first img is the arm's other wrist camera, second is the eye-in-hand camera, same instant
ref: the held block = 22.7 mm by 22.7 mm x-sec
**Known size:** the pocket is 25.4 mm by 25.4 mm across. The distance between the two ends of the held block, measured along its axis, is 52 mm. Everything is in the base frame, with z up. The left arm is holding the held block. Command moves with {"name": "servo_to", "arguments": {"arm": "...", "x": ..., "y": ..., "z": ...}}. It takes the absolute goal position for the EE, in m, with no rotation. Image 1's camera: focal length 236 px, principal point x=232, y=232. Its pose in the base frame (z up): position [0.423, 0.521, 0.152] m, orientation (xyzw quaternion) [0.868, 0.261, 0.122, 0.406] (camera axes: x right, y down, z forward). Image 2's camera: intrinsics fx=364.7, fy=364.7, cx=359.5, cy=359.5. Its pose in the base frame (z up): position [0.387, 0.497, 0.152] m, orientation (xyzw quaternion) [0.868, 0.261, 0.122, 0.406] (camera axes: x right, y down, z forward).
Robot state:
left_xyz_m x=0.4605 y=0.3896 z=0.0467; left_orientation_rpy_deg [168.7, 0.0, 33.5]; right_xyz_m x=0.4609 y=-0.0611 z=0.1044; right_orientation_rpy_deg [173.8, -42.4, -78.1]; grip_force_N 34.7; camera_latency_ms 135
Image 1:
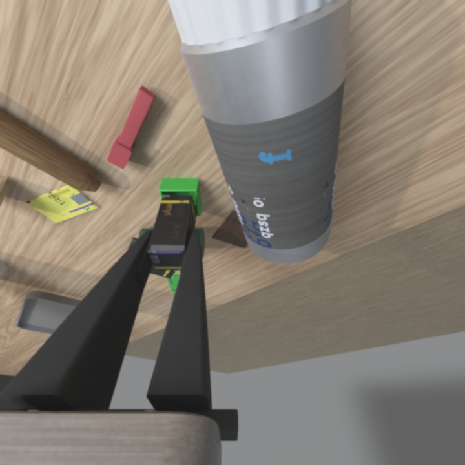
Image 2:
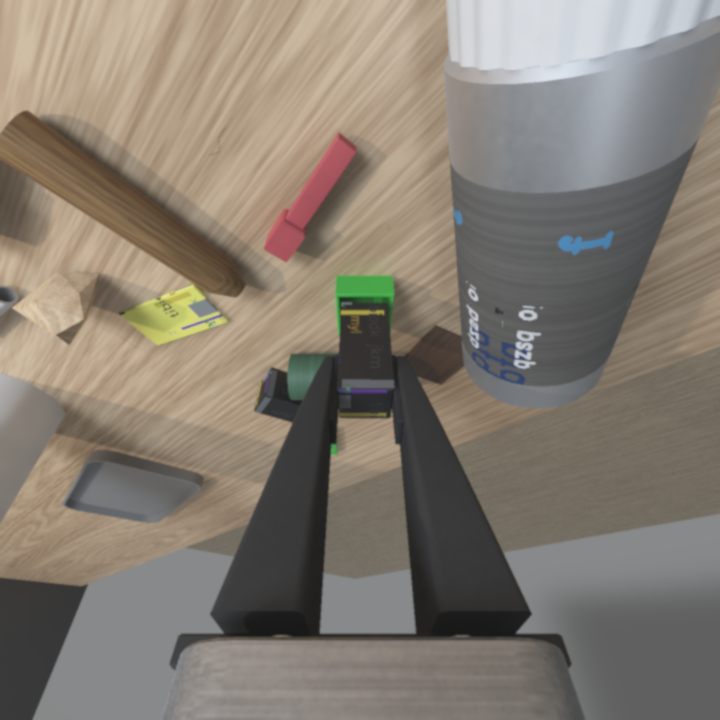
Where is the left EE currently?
x=0.4605 y=0.3896 z=0.0467
